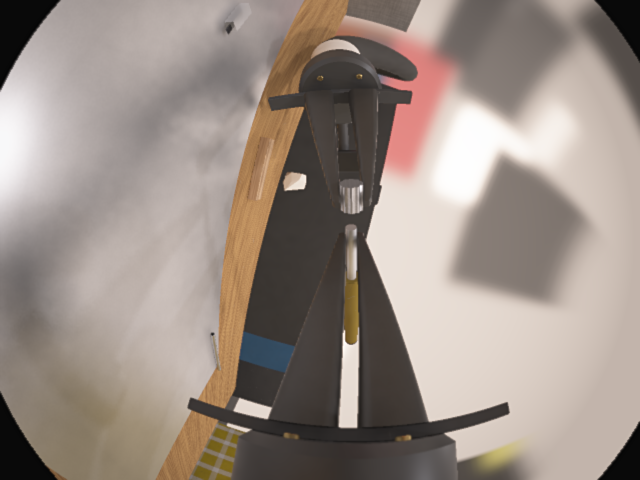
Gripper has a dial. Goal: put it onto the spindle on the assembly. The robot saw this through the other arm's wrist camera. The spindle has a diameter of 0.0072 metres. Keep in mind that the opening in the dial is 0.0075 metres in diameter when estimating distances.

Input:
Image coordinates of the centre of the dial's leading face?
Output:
(351, 208)
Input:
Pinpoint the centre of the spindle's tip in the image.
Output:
(351, 227)
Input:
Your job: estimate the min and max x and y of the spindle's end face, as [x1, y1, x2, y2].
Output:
[345, 224, 356, 230]
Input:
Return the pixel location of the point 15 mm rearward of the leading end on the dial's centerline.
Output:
(351, 186)
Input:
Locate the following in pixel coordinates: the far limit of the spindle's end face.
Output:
(351, 224)
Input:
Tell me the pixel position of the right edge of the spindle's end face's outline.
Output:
(356, 227)
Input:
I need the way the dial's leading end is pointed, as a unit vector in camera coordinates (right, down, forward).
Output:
[0.08, 0.78, 0.62]
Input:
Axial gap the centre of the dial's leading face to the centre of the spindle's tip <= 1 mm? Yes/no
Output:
no
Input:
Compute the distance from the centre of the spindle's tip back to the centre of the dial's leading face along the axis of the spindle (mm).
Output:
13 mm
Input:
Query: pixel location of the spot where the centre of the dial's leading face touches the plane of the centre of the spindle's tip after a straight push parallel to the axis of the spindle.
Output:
(352, 226)
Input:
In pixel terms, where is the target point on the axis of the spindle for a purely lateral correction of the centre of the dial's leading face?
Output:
(350, 209)
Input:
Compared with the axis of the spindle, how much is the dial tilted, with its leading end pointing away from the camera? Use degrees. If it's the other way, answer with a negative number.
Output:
0
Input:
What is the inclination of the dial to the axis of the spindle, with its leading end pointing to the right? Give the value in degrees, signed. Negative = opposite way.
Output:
0
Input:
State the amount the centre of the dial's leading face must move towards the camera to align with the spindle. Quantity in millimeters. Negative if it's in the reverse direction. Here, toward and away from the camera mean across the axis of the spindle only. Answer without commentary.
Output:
2
